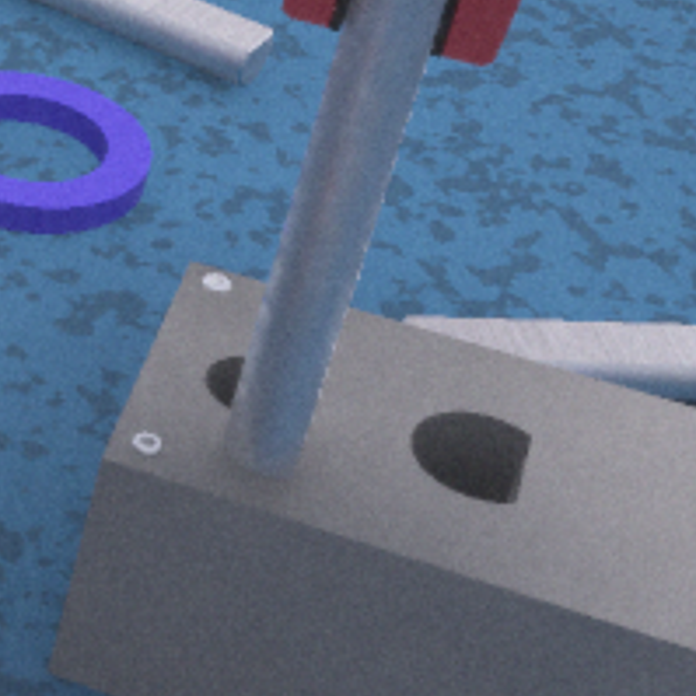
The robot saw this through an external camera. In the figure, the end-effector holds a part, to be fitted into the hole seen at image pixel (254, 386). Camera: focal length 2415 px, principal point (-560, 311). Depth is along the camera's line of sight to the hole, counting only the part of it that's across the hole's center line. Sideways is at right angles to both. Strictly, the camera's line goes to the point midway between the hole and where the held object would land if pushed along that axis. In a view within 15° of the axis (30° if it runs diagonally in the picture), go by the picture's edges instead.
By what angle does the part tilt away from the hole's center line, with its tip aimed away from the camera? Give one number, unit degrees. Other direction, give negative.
1
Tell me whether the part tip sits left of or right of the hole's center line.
Right
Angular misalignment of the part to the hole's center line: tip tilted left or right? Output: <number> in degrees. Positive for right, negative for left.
0
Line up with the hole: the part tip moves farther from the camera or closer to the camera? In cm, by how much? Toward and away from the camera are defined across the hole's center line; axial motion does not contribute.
1.62 cm farther
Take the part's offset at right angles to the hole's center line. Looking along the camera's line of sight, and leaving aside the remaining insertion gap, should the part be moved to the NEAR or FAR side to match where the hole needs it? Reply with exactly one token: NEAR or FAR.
FAR
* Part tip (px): (271, 449)
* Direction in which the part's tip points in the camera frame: [-0.01, 0.78, 0.63]
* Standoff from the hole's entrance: 0.16 cm
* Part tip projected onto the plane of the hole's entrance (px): (269, 457)
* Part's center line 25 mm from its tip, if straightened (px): (310, 322)
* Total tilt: 1 degree
